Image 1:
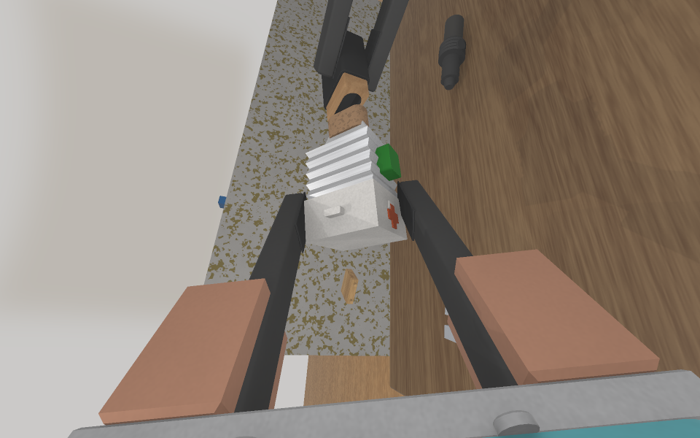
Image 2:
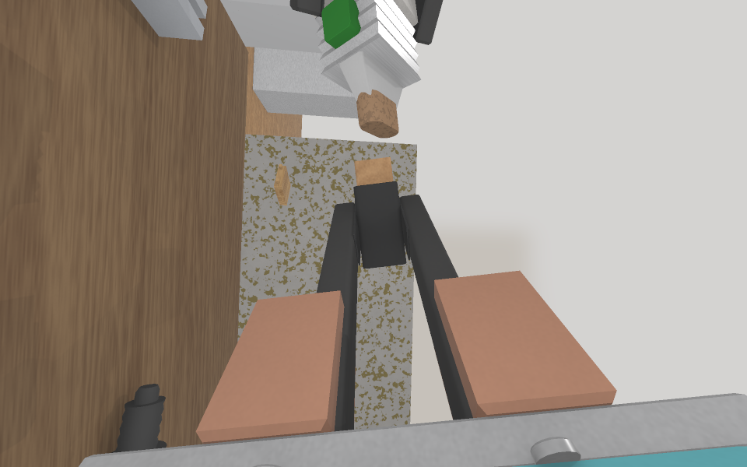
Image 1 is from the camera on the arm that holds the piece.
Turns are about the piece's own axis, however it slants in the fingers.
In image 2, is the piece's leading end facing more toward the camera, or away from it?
Toward

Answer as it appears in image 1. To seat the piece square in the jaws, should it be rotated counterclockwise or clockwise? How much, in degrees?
Clockwise, 28°
